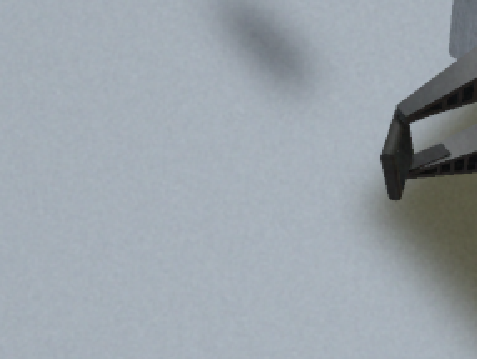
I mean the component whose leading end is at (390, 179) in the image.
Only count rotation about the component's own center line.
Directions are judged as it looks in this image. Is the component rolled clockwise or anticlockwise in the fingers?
Anticlockwise
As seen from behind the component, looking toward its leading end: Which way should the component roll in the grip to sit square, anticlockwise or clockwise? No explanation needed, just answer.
Anticlockwise
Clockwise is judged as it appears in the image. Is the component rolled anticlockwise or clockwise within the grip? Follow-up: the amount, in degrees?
8 degrees anticlockwise
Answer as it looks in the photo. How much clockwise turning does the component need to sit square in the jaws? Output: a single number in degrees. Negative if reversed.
8
